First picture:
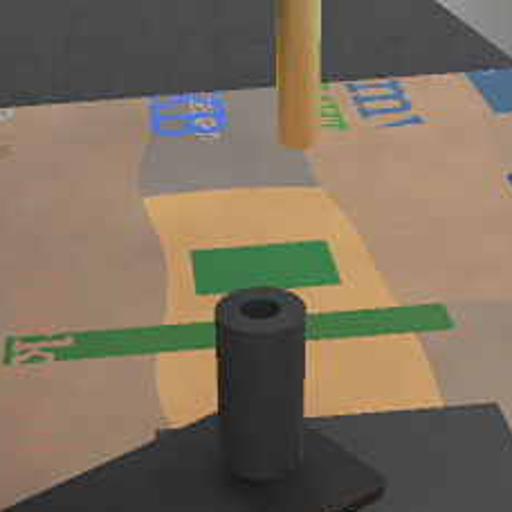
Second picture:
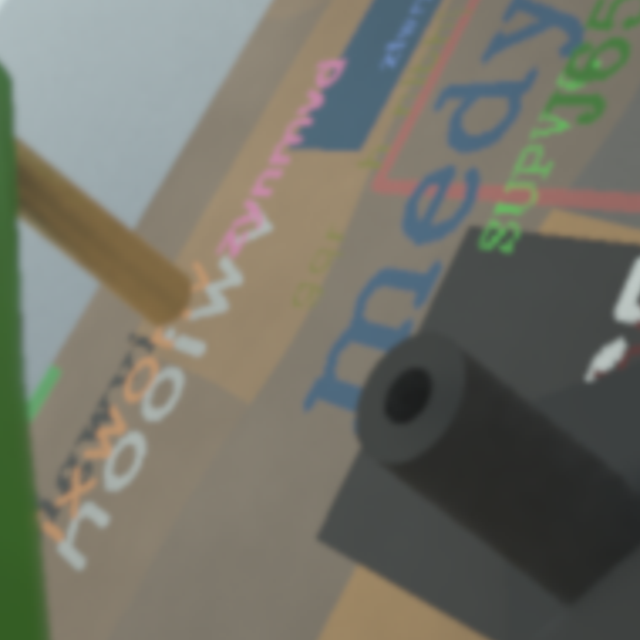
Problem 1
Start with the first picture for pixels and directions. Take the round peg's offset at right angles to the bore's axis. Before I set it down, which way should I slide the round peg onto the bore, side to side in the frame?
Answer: Left
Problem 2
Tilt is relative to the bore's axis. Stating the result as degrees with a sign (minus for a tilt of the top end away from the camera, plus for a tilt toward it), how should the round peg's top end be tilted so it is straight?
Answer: -2°
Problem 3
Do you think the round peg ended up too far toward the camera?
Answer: No
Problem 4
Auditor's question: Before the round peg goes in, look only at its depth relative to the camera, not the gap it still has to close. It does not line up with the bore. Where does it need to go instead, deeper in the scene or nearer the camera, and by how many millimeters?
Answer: Nearer the camera, 8 mm
